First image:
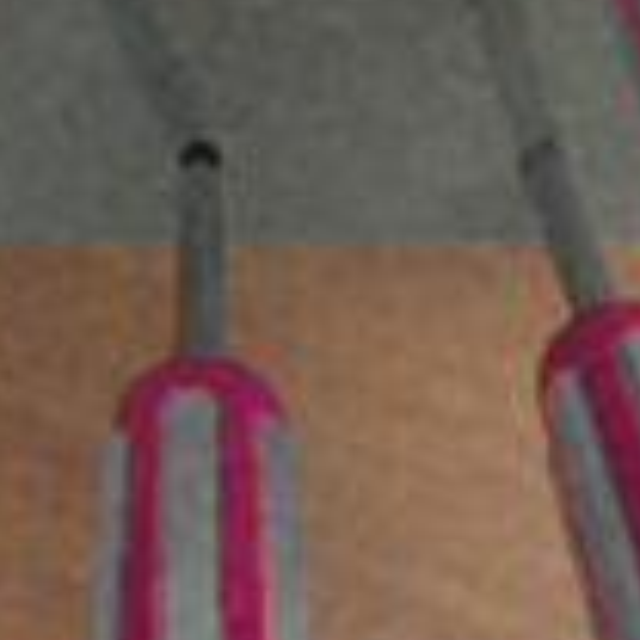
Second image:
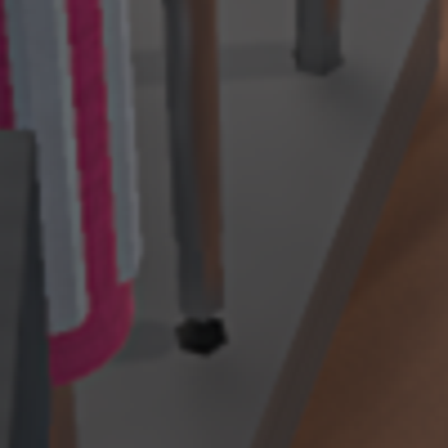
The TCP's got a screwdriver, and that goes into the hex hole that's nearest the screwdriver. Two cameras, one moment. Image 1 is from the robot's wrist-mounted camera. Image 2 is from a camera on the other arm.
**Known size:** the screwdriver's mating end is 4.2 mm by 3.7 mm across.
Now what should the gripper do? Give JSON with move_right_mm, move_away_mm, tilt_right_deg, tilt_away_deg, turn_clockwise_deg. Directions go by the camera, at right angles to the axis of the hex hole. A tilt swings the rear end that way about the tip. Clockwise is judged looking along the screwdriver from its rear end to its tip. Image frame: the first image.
{"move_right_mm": 0.0, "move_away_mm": 0.0, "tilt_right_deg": 0, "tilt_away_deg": 0, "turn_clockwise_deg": 0}
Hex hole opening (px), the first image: [199, 163]
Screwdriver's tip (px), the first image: [199, 180]
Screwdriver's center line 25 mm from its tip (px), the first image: [199, 294]
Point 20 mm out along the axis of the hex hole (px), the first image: [200, 248]
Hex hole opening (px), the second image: [201, 334]
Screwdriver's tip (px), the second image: [200, 304]
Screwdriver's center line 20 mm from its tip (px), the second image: [195, 152]
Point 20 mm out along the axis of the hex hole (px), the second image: [196, 186]
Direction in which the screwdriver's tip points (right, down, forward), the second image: [0.00, 0.64, 0.77]
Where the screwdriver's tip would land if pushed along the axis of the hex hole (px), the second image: [201, 334]
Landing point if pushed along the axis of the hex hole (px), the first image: [199, 163]
